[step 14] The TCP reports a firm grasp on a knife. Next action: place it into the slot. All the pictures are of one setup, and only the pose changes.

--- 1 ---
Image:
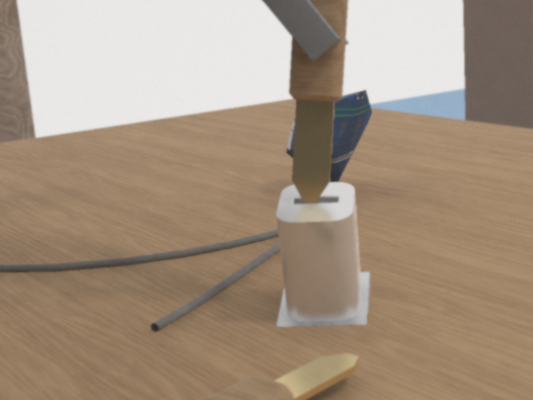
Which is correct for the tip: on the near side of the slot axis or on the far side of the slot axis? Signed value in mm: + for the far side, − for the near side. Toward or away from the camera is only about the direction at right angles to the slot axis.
-2
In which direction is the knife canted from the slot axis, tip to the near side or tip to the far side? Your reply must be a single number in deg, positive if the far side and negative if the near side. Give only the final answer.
-19
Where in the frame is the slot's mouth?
(315, 199)
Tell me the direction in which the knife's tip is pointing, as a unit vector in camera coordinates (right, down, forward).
[-0.06, 0.99, 0.15]

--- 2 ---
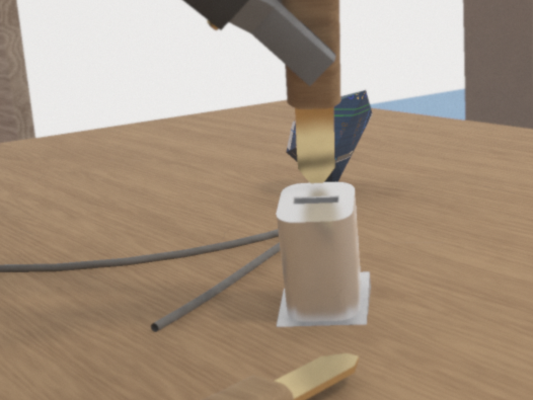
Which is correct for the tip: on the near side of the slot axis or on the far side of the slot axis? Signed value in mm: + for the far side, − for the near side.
12
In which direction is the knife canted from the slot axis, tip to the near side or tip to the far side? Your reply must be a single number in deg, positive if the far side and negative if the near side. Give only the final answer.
14
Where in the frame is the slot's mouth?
(315, 199)
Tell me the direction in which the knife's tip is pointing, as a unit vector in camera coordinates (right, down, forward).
[0.01, 0.75, 0.66]

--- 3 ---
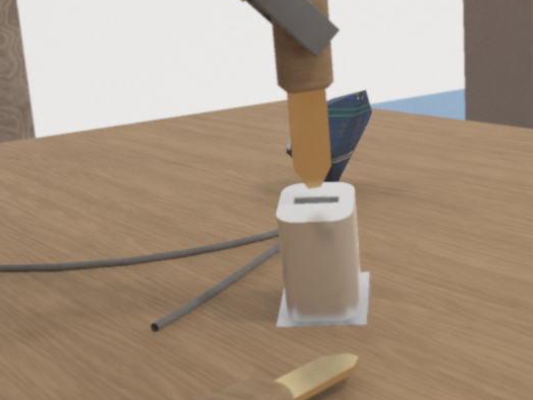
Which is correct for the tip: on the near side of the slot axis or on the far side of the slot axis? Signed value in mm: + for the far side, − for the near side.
-2
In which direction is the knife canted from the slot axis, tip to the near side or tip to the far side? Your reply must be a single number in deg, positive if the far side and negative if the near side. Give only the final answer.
-6
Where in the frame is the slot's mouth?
(315, 199)
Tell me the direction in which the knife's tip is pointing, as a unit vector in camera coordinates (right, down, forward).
[0.06, 0.93, 0.37]

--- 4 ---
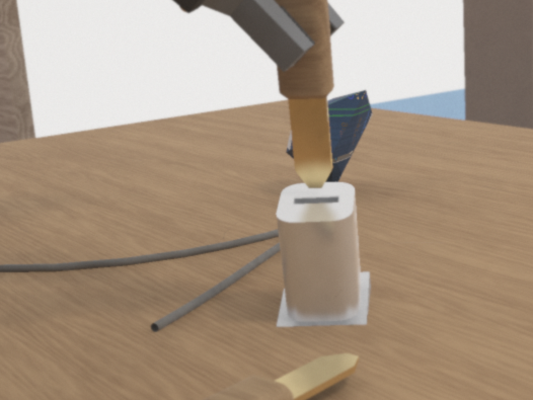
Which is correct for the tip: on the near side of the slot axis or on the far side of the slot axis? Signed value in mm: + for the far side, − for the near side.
5
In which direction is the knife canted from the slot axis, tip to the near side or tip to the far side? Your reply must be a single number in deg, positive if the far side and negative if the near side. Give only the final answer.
0
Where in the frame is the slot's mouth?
(315, 199)
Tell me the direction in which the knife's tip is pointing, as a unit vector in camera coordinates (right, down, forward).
[0.06, 0.88, 0.47]

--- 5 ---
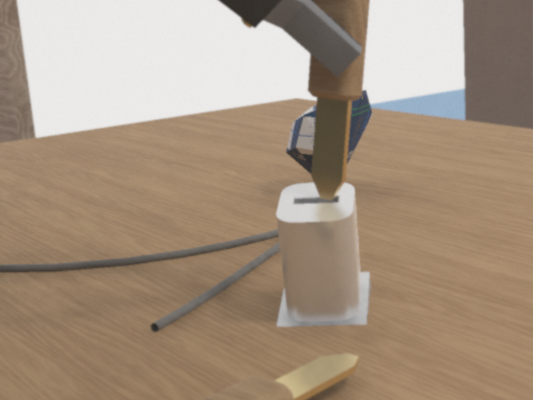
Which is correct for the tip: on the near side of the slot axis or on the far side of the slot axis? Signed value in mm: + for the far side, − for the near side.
-1
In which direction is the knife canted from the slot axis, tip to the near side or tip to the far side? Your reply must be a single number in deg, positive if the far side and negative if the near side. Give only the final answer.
-16
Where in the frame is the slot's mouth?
(315, 199)
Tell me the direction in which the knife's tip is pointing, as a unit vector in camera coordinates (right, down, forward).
[-0.08, 0.98, 0.20]

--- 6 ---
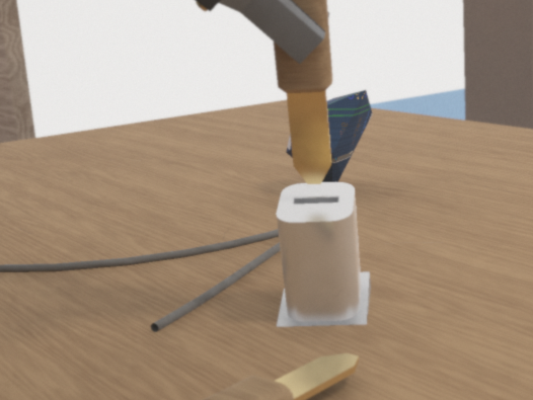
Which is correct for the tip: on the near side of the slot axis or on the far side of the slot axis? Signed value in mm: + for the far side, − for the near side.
0
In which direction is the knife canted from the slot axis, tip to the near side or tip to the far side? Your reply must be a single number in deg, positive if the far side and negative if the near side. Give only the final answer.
0
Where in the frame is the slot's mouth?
(315, 199)
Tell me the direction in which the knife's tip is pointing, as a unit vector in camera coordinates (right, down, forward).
[0.06, 0.88, 0.47]

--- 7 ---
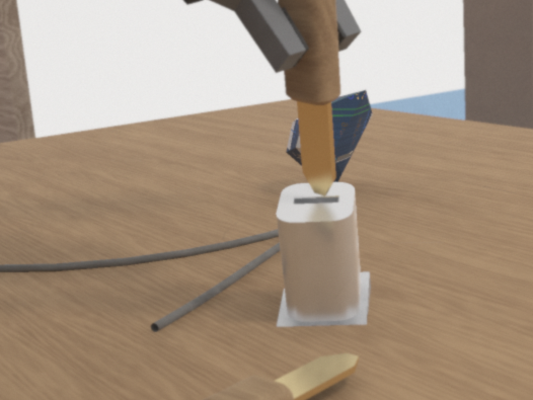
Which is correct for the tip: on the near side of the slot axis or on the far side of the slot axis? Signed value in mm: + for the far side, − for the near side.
0
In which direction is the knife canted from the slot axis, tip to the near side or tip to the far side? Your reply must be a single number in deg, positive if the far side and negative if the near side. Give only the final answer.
-1
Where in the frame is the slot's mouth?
(315, 199)
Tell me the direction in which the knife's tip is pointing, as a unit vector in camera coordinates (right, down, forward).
[0.05, 0.89, 0.46]

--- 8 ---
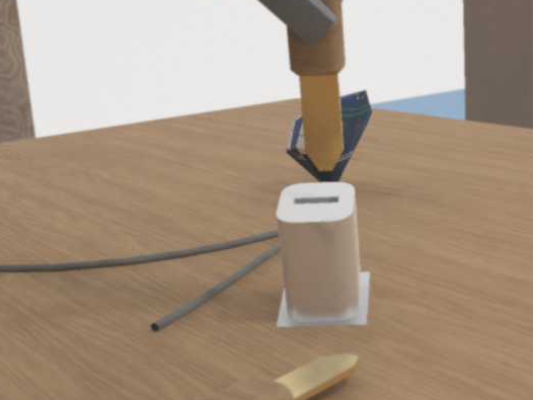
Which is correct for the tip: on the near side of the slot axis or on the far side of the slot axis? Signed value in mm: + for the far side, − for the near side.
2
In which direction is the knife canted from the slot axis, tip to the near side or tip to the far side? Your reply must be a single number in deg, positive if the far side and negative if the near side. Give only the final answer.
-3
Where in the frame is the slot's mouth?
(315, 199)
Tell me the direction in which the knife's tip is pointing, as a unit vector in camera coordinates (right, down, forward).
[0.06, 0.91, 0.42]
